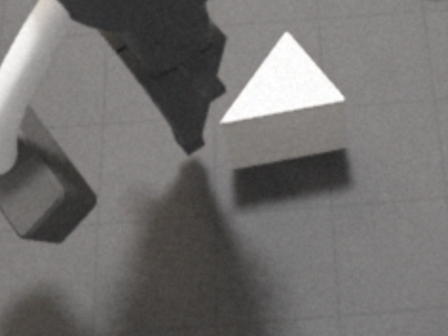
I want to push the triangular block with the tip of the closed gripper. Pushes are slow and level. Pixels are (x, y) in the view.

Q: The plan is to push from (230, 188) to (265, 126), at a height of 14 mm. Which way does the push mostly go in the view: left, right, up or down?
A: up

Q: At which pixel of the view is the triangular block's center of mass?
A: (287, 109)

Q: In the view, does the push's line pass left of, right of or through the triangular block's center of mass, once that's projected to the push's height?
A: Left of it

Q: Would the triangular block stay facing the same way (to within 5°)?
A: No
